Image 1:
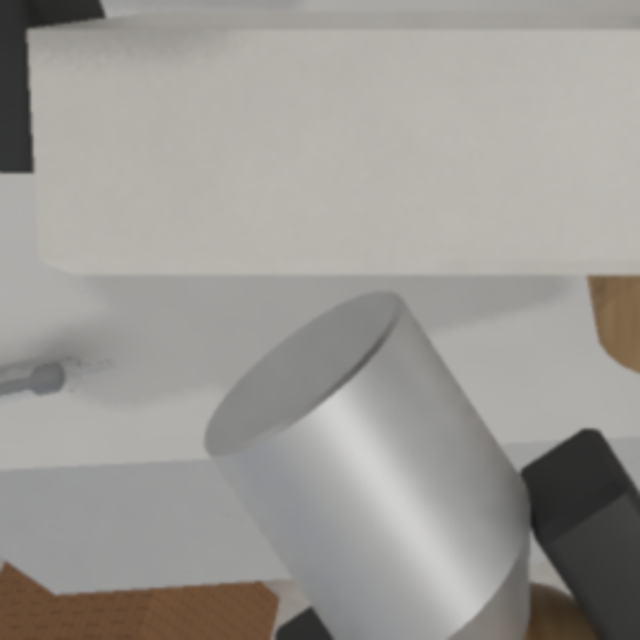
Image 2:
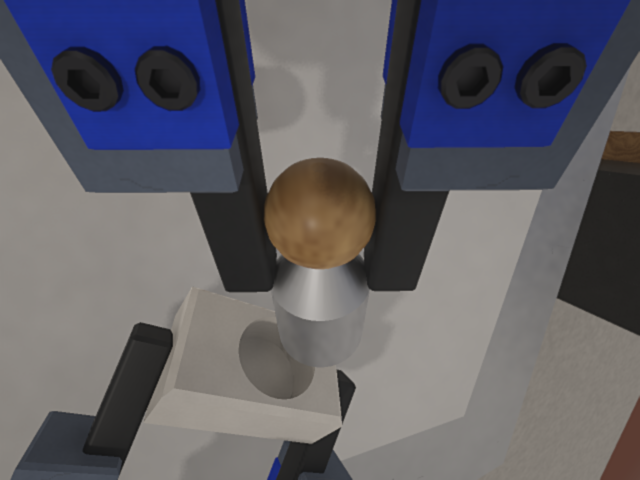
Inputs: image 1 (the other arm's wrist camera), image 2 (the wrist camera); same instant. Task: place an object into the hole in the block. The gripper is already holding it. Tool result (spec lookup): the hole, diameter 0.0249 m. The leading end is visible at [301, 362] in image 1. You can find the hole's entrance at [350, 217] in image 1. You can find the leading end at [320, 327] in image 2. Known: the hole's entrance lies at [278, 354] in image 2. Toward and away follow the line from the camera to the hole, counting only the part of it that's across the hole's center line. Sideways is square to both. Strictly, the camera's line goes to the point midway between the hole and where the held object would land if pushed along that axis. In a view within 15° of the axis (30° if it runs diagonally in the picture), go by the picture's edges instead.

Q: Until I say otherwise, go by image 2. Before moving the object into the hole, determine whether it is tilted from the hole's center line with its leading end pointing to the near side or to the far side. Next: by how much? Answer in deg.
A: far side, 26°
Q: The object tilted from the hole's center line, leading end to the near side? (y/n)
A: no
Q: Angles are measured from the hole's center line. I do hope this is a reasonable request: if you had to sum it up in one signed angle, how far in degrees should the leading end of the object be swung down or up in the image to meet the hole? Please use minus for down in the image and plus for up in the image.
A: +22°
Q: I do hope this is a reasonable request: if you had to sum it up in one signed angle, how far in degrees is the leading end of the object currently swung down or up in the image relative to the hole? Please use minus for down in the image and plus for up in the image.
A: -22°
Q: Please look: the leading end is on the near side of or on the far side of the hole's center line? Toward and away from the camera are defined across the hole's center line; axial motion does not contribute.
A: far side
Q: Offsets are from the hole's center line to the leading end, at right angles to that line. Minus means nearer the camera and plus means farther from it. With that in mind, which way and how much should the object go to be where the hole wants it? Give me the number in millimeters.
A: -4.8 mm
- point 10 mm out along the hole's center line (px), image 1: [351, 320]
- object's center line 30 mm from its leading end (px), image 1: [468, 609]
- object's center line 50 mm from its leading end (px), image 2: [319, 177]
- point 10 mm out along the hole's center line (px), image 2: [296, 338]
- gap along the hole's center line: 0.0152 m
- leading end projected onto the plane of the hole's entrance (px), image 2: [293, 352]
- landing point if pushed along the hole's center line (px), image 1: [299, 211]
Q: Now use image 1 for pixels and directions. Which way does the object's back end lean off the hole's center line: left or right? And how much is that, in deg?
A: right, 33°
